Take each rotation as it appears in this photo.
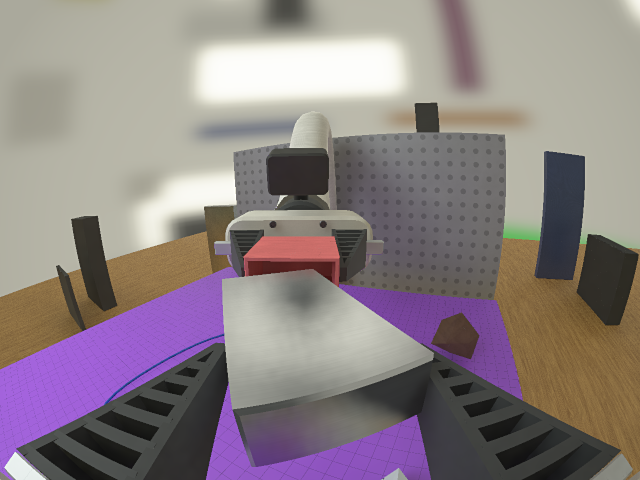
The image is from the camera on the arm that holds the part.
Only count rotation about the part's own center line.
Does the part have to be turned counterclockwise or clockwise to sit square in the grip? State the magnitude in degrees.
2° clockwise

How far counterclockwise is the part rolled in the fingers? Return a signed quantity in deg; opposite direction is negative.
2
